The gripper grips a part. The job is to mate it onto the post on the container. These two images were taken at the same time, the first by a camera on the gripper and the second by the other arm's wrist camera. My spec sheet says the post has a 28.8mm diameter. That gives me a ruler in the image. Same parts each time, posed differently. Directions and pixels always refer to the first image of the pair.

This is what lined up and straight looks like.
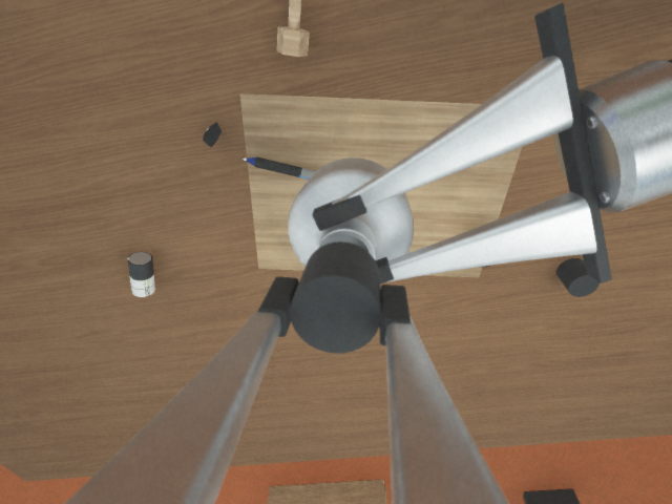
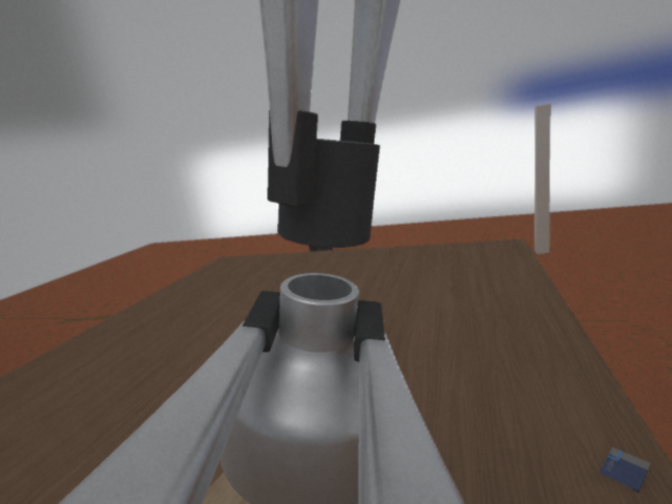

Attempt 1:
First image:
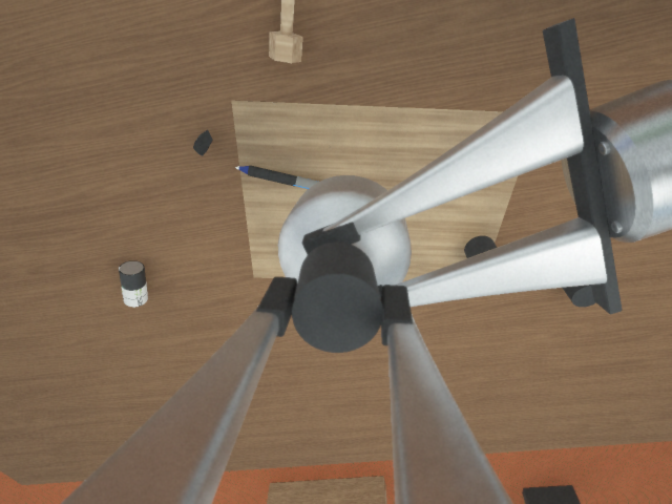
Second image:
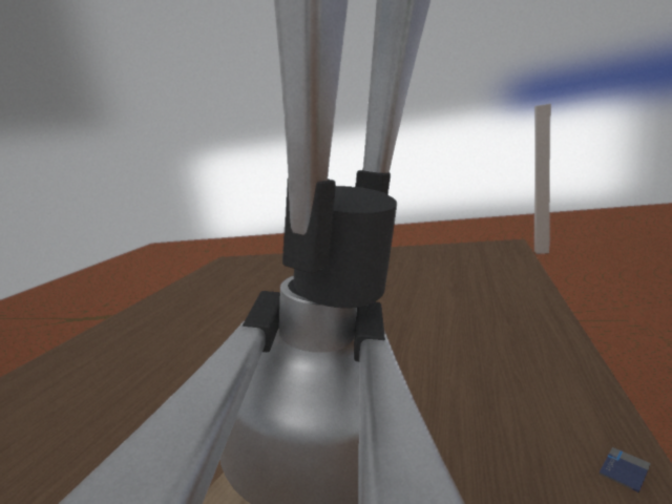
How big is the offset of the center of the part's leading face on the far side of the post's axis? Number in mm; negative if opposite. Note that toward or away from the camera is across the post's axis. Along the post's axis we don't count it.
-7.6

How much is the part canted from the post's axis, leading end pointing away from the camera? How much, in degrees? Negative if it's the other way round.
3
